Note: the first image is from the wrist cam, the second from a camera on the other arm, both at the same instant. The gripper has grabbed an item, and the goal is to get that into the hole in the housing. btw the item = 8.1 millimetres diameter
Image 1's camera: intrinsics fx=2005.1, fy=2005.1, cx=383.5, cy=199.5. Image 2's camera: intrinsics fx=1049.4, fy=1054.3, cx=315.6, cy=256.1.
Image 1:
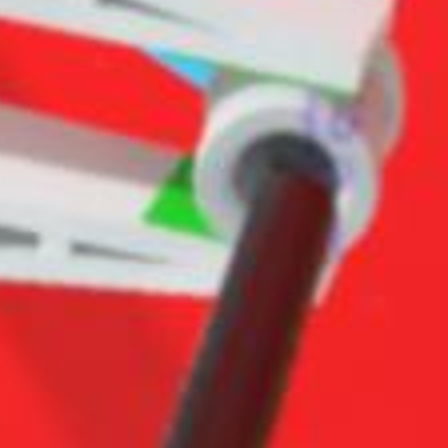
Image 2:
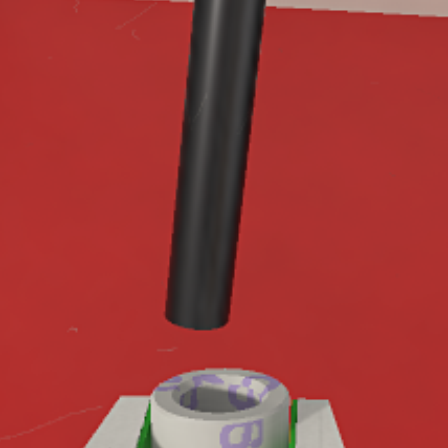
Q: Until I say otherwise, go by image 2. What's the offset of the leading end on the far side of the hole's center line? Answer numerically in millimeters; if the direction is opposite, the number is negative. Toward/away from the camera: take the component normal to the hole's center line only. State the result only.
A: +1.7

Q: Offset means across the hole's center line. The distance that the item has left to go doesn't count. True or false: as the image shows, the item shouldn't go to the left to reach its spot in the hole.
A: True

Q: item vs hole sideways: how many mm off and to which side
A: 2.8 mm, left

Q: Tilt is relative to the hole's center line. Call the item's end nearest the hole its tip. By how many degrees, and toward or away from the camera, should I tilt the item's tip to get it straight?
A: 5 degrees, toward the camera.

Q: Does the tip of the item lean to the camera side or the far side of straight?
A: It leans to the far side, by 5°.

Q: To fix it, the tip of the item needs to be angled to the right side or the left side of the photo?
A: It needs to be angled to the right side.
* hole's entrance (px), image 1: [285, 186]
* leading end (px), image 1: [294, 208]
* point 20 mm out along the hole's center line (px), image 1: [263, 291]
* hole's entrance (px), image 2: [220, 393]
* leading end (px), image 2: [196, 316]
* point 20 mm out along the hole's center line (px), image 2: [218, 239]
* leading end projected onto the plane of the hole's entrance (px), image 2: [198, 388]
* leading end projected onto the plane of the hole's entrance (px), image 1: [304, 161]

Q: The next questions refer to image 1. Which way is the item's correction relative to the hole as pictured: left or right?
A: Left

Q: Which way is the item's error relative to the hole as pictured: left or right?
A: Right
